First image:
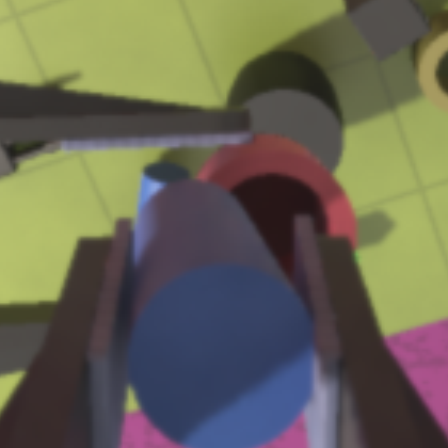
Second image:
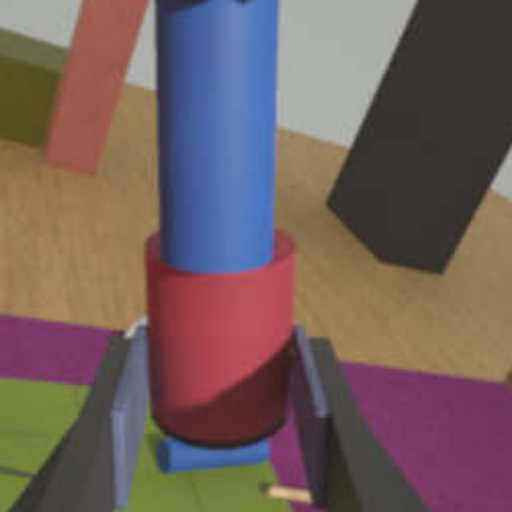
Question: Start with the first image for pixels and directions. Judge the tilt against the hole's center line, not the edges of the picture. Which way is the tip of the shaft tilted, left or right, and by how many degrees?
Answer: Left, 4 degrees
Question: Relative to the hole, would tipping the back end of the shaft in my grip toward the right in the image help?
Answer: No
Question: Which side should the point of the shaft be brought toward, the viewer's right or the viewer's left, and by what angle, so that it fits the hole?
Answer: The viewer's right, 4°
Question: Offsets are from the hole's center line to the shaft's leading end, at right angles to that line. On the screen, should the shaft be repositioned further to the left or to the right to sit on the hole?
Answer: It should be repositioned further to the right.
